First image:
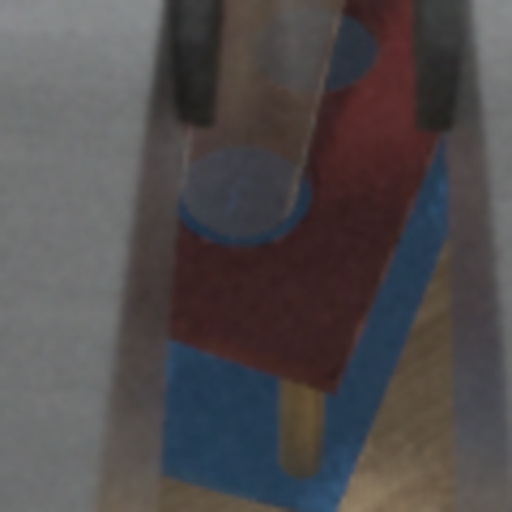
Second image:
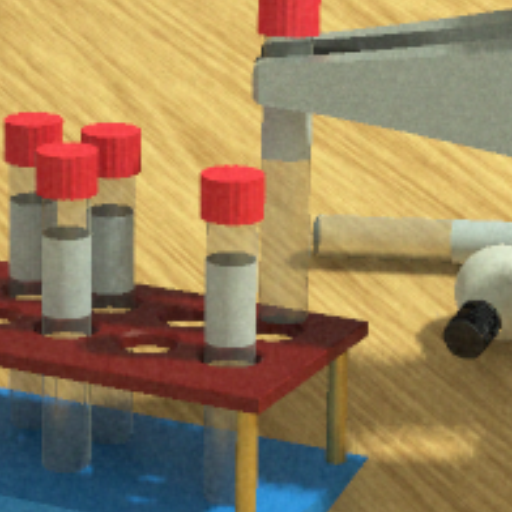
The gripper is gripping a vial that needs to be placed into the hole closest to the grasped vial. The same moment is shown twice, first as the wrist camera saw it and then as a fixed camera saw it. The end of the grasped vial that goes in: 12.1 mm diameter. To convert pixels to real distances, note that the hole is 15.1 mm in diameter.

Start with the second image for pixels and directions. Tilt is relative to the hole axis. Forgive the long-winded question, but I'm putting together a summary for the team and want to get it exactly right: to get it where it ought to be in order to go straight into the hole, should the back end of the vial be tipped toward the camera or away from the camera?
Toward

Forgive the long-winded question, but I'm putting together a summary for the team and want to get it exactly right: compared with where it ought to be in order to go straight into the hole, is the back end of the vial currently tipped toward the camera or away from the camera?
Away

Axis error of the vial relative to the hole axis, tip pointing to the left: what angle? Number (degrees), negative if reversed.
0

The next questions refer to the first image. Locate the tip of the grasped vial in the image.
[237, 193]

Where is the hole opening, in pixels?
[240, 182]

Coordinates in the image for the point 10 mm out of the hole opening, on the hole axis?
[238, 127]

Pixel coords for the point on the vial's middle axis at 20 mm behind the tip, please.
[259, 75]

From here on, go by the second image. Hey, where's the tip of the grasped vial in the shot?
[282, 319]

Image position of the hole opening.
[269, 329]

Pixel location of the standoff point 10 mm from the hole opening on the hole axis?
[270, 289]

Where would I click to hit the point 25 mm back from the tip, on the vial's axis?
[284, 217]

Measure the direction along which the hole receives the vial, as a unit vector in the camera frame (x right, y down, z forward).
[-0.01, 0.98, 0.20]

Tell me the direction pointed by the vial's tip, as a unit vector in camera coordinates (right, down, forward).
[-0.02, 1.00, 0.07]

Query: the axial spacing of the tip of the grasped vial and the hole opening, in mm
2.7

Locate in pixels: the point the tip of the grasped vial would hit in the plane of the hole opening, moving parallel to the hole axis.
[282, 330]

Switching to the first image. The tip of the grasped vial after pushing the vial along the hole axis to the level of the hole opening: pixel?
[237, 207]

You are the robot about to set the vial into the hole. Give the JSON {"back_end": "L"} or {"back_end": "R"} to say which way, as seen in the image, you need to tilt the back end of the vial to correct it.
{"back_end": "L"}

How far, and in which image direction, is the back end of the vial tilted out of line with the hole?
8° to the right
